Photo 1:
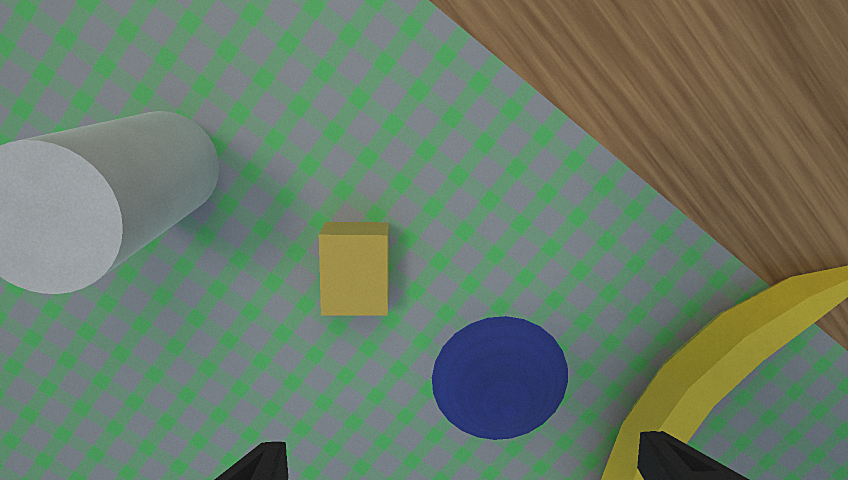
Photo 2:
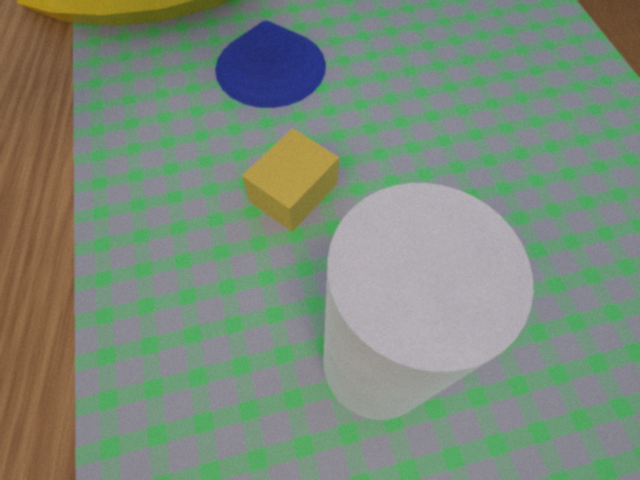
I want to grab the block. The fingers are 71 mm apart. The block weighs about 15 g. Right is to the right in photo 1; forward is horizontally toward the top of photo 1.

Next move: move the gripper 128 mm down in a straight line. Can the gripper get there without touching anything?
No
